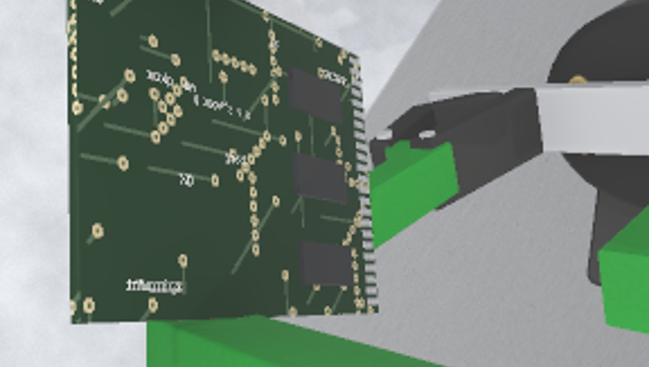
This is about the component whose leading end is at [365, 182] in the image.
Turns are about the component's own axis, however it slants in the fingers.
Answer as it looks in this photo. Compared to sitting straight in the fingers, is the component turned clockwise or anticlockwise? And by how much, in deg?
Anticlockwise, 8 degrees
